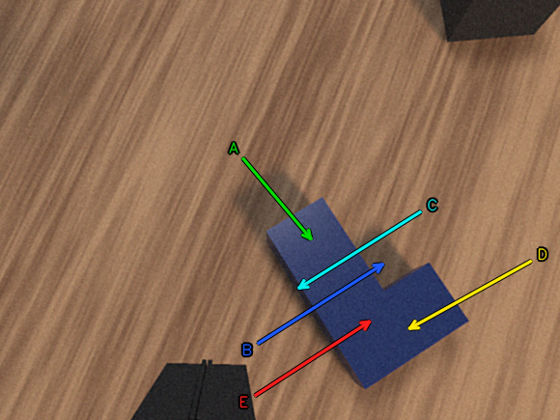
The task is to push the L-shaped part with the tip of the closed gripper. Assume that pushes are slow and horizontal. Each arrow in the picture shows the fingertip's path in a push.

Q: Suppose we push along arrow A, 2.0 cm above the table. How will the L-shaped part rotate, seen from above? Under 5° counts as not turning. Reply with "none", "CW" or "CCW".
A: none
